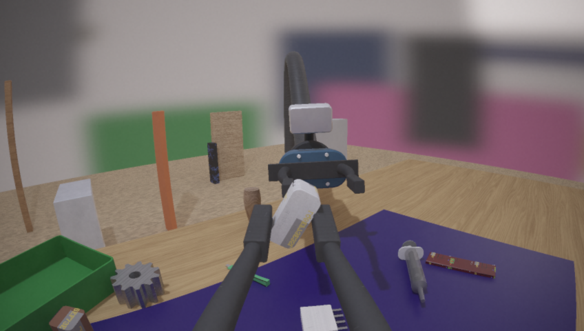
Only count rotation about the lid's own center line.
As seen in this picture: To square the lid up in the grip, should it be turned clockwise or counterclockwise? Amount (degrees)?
28° counterclockwise

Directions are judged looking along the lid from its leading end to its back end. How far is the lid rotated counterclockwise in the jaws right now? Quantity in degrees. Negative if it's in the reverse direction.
28

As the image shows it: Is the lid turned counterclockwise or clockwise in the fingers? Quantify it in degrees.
28° clockwise

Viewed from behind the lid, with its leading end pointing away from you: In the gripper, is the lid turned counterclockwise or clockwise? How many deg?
28° clockwise
